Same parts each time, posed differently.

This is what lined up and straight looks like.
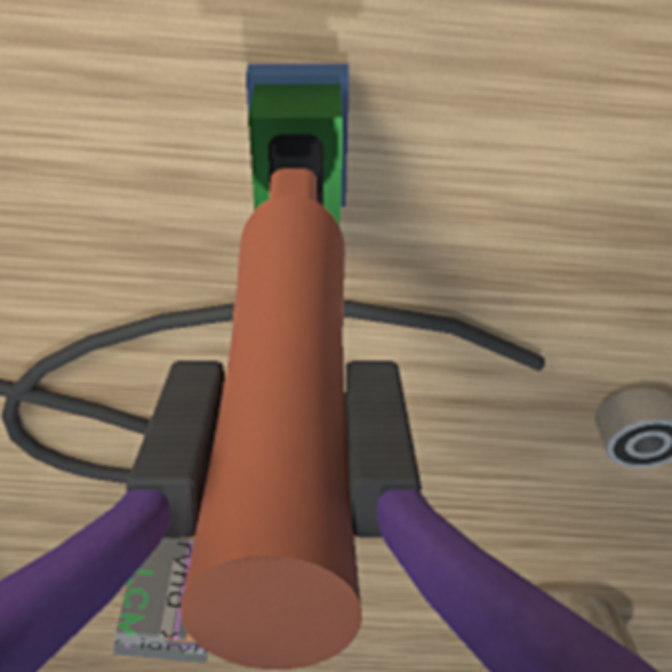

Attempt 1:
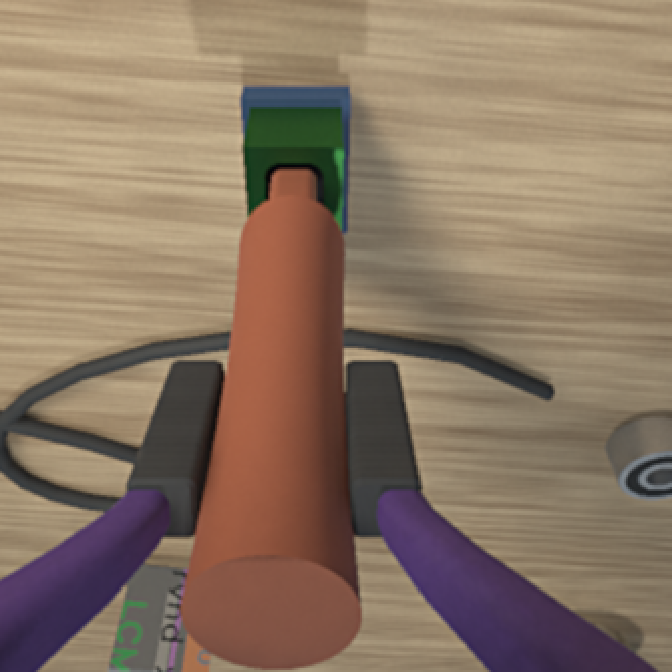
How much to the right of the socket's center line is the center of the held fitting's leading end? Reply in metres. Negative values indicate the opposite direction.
0.0000
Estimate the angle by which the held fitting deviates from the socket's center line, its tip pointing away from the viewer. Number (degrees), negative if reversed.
0
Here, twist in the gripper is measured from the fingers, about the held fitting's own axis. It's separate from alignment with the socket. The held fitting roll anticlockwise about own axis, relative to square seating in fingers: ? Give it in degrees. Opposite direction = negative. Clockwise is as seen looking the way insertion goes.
0
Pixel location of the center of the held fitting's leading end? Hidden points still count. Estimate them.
[294, 212]
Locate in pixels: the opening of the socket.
[295, 214]
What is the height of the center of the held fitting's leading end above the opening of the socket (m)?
0.0001 m
